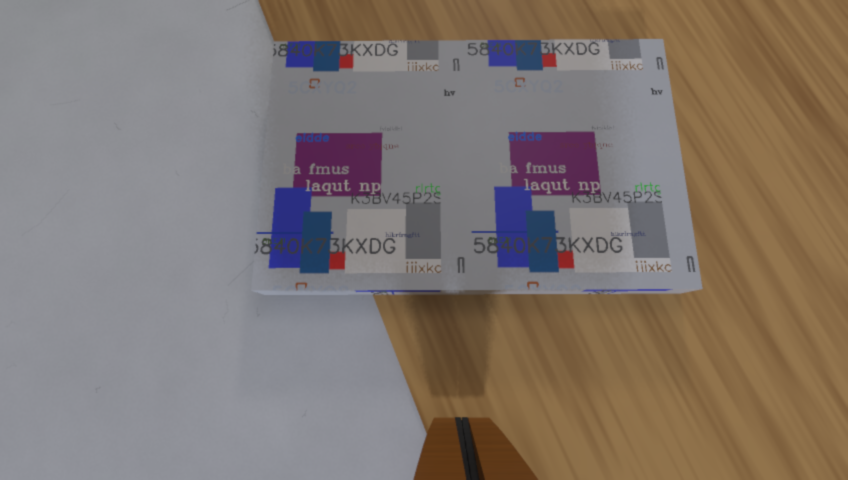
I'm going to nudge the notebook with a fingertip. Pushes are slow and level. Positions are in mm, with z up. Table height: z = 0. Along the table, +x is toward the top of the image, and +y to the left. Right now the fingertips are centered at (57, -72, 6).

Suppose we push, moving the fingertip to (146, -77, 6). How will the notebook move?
It slides along with almost no turn.

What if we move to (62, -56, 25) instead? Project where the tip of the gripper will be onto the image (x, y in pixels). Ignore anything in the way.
(403, 419)

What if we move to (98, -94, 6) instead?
(529, 286)
